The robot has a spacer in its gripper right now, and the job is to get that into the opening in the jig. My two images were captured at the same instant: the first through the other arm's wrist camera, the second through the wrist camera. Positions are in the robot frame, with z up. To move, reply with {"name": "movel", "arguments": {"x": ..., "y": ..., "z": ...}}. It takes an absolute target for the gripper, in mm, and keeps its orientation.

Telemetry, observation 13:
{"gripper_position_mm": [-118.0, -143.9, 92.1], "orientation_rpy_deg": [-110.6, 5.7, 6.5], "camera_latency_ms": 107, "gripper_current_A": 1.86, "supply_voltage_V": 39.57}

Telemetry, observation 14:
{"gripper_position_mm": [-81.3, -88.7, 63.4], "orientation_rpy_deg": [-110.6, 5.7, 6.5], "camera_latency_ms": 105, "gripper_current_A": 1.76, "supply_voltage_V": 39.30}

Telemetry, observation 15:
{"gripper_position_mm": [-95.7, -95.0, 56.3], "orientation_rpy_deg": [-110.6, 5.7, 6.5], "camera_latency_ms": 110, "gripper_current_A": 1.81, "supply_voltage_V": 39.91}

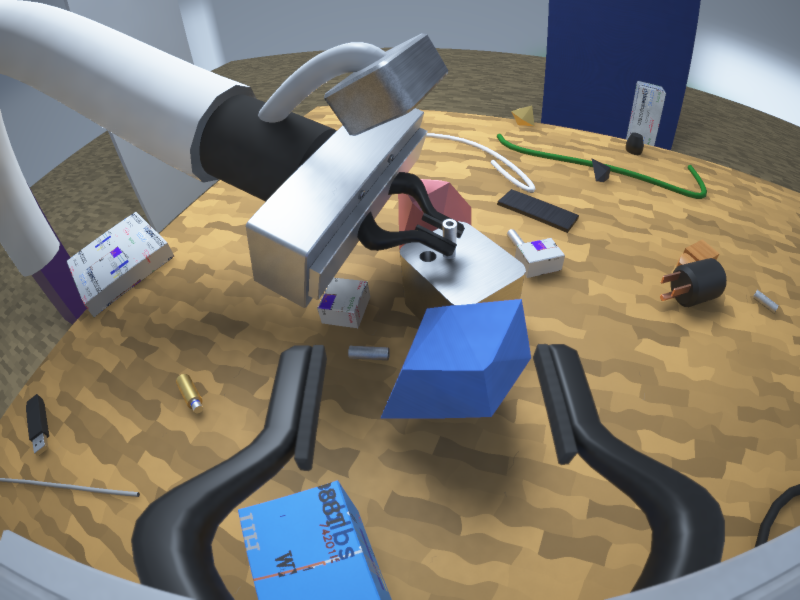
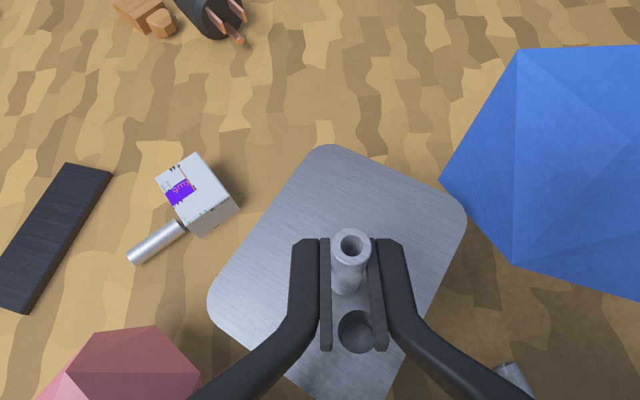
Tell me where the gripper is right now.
[-95.7, -95.0, 56.3]
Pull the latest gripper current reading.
1.81 A
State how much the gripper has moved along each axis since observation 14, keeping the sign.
[-14.4, -6.3, -7.1]
